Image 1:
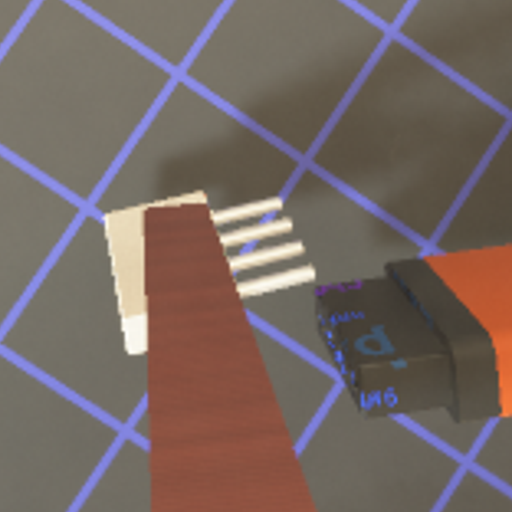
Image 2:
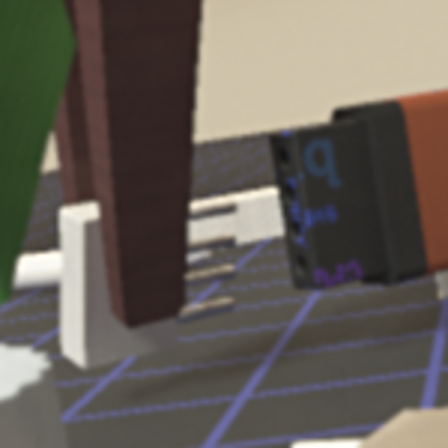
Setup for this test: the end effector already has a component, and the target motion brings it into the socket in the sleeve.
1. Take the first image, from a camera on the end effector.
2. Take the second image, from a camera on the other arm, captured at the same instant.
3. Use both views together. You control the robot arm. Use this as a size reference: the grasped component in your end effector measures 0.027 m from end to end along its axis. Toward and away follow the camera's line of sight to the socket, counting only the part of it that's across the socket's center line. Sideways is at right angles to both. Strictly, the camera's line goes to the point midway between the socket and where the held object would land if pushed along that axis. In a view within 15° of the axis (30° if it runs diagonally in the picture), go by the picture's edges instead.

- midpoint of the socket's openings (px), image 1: (335, 347)
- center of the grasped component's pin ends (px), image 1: (295, 235)
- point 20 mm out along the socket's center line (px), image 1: (197, 368)
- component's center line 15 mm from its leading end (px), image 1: (198, 259)
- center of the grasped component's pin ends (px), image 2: (232, 256)
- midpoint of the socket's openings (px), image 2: (292, 212)
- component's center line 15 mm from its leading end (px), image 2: (146, 273)
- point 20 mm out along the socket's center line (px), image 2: (167, 240)
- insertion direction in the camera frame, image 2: [0.74, -0.17, 0.65]
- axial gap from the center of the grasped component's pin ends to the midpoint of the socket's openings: 3.0 mm
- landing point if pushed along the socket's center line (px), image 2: (249, 251)
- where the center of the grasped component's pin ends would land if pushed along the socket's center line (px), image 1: (315, 233)
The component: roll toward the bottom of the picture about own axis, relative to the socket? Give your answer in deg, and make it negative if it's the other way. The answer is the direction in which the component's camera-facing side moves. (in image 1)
17
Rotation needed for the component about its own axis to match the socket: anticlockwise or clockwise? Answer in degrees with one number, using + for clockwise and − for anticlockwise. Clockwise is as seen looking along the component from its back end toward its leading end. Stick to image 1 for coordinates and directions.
-17
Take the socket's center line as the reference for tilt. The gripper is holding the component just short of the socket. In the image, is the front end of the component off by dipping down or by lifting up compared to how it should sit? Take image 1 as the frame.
up
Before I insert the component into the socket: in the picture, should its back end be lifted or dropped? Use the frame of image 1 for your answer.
Lifted
